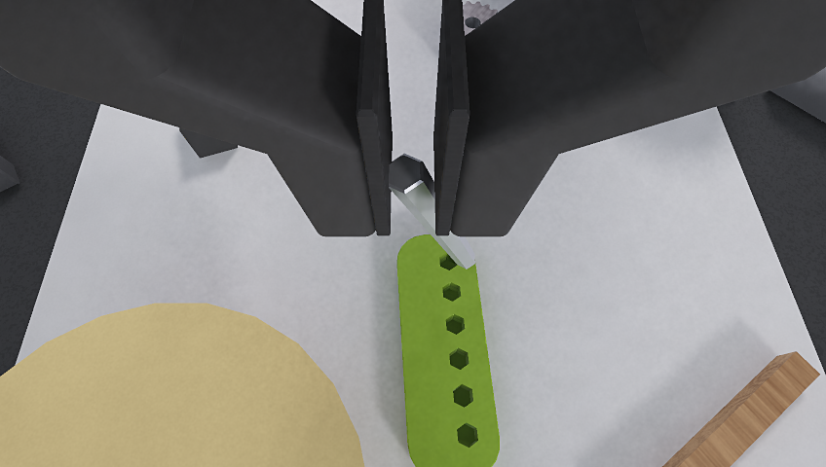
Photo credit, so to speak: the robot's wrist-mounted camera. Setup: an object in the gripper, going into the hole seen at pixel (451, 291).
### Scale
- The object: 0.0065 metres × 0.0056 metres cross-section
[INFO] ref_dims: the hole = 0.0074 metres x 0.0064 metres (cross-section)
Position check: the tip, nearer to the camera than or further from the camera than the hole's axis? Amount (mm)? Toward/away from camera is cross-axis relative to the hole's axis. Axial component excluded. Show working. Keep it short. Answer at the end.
Tip at [466, 259], hole at [451, 291]
Gap along the axis ≈ 22.6 mm
Pushed straight in, it lands at [459, 282]
Its miss has a component of 11.1 px further from the camera
Scale that way ≈ 2.61 px/mm
Offset = 11.1 / 2.61 = 4.3 mm
Answer: further, 4.3 mm

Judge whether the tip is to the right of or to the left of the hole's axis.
right

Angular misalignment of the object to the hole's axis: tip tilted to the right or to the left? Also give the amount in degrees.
right, 9 degrees

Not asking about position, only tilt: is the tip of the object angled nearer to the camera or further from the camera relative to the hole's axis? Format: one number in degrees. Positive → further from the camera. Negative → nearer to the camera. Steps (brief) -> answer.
Tip at [466, 259]
50 mm back along its center line: [439, 222]
If it were straight, that would be at [490, 174]
The difference has a component of 53.1 px nearer to the camera
At about 4.02 px/mm, that's 53.1 / 4.02 = 13.2 mm
Its upper end leans asin(13.2 / 50) = 15° that way, so its tip points further from the camera
Answer: 15

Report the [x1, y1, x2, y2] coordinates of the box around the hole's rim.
[442, 282, 460, 301]

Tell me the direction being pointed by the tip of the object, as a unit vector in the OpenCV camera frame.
[0.23, 0.21, 0.95]
